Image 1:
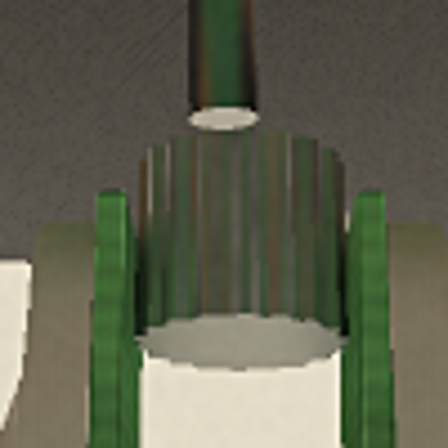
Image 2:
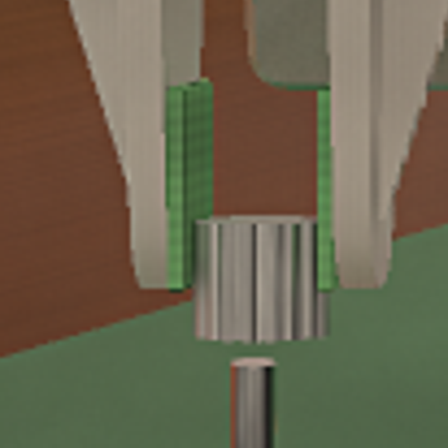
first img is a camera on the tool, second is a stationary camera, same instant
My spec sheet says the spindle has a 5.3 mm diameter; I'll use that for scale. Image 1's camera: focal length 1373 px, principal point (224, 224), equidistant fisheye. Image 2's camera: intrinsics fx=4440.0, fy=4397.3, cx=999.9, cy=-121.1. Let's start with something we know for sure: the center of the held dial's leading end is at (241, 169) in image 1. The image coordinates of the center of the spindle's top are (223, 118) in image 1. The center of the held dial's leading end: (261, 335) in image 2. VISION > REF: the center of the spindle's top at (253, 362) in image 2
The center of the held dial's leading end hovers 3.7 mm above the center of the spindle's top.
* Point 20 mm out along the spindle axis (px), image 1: (231, 379)
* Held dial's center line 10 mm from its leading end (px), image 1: (241, 294)
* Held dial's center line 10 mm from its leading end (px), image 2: (261, 252)
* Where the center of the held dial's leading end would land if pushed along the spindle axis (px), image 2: (261, 365)
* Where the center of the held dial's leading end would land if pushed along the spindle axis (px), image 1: (240, 124)

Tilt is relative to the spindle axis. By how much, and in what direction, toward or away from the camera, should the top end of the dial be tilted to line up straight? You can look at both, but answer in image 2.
7° toward the camera

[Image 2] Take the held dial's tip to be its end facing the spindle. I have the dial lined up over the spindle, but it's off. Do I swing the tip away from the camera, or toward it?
Away from the camera.

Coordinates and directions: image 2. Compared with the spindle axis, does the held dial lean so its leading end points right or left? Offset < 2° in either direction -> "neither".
neither

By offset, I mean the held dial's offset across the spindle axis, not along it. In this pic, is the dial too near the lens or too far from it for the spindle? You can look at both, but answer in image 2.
Too near

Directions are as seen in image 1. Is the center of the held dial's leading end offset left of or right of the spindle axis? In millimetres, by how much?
Right, 1 mm

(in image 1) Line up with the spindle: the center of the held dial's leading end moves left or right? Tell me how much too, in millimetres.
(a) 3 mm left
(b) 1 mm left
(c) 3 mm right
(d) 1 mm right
b
